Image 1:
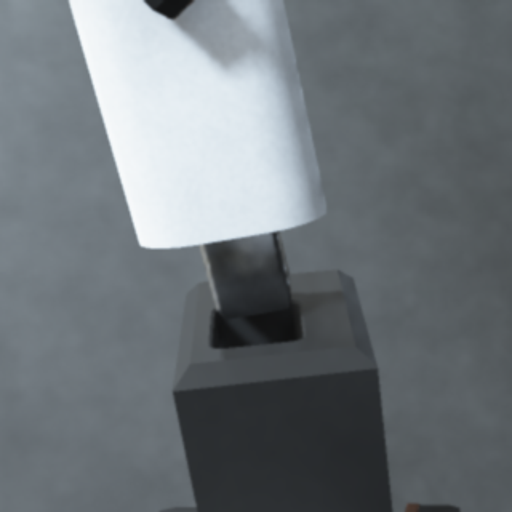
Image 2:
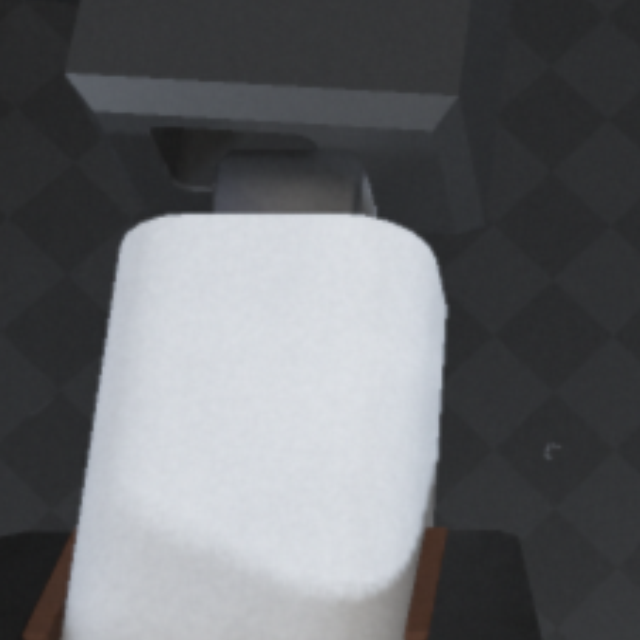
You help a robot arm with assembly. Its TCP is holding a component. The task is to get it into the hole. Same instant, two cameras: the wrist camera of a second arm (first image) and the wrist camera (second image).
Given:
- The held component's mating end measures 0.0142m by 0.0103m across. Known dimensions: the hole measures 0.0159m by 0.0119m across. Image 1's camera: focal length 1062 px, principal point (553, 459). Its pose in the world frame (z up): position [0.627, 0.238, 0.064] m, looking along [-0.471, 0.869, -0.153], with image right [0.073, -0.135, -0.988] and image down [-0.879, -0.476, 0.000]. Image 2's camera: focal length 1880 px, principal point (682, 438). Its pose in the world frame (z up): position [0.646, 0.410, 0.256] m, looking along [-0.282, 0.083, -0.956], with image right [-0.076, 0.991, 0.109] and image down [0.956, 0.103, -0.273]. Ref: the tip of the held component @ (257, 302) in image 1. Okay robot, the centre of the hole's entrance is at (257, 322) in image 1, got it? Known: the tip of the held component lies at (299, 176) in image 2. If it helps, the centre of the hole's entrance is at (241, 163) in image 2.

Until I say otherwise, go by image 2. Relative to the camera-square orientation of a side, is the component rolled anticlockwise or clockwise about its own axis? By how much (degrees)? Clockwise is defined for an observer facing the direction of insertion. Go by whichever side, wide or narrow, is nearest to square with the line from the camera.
anticlockwise, 13°
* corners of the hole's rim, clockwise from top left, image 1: (214, 307), (298, 299), (303, 339), (210, 349)
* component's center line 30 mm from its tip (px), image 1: (202, 81)
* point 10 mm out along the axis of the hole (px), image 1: (246, 252)
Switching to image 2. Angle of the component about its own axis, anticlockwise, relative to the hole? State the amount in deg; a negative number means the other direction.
0
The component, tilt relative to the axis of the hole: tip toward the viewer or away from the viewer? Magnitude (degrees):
away, 6°
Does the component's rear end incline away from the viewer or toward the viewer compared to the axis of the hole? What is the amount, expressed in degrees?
toward, 6°
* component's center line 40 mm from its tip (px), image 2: (260, 550)
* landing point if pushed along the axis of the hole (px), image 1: (258, 308)
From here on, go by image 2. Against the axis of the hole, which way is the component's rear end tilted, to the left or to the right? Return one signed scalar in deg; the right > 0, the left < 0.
3
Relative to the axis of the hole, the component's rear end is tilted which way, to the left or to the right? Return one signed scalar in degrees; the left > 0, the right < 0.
-3
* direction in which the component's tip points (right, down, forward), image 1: [0.12, 0.89, 0.44]
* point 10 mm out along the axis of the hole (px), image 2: (225, 253)
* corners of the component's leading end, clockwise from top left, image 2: (226, 149), (355, 149), (369, 201), (245, 201)
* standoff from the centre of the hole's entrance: 0.9 mm
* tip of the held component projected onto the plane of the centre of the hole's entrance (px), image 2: (300, 167)
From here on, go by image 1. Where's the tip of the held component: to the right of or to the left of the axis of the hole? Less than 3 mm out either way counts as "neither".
neither
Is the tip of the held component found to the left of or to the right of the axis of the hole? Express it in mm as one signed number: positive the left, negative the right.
-0.5
